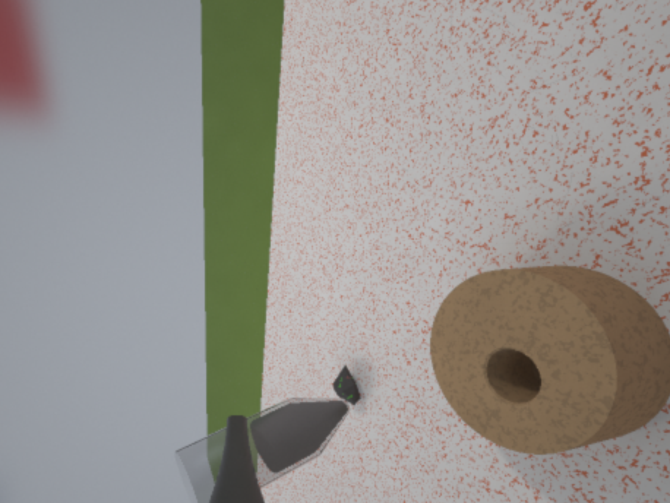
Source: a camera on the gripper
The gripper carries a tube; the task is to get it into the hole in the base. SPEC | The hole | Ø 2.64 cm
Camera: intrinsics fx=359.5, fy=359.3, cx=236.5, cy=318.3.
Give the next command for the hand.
Swing the tube's rear end 14° toward the top of the picture and 3° to the far side, pivoting on its tip. Shift the tube 1 mm to the near side. Then slide it straight in.

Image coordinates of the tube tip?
(345, 405)

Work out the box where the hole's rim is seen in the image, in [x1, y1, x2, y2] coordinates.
[485, 349, 539, 403]

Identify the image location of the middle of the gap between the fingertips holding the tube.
(236, 458)

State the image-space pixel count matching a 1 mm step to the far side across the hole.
1.9

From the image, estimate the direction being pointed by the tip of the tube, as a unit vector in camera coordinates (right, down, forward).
[0.88, -0.30, 0.37]

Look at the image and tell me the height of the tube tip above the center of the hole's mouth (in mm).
91 mm

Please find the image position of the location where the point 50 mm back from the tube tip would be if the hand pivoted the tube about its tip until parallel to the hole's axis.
(231, 425)
